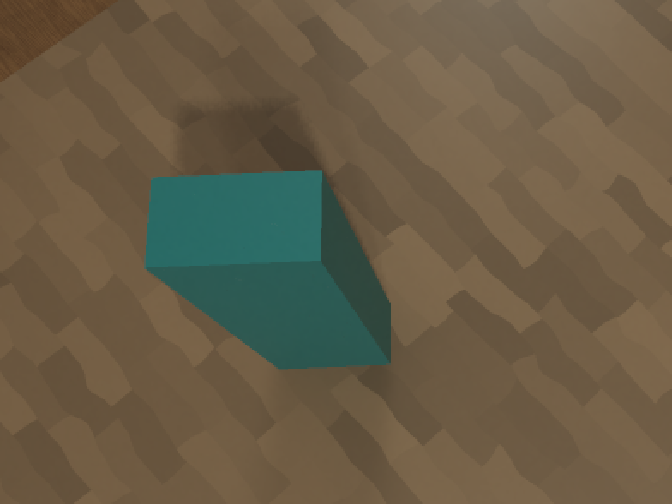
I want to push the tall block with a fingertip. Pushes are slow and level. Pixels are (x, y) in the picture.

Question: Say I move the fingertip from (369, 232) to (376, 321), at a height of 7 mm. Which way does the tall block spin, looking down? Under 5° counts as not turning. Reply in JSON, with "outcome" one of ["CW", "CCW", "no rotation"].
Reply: {"outcome": "CW"}
